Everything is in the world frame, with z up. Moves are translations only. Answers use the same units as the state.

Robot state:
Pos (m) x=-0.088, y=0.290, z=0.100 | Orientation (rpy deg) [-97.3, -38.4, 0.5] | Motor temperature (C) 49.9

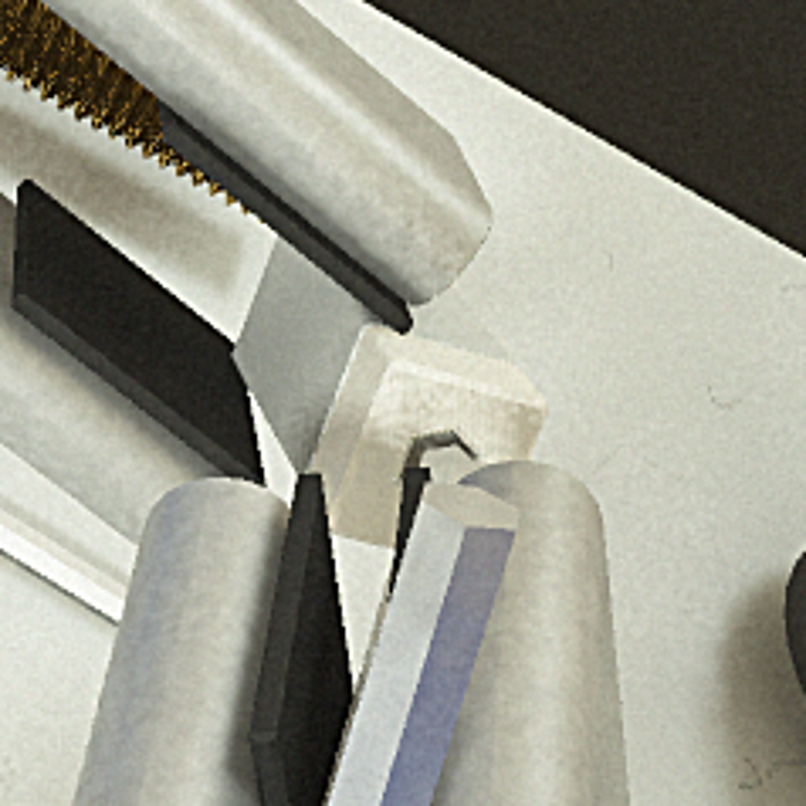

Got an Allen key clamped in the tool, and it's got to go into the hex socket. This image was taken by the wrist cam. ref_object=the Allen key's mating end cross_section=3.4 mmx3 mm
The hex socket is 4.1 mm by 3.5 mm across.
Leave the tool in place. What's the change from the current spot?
x=0.000, y=0.000, z=0.000
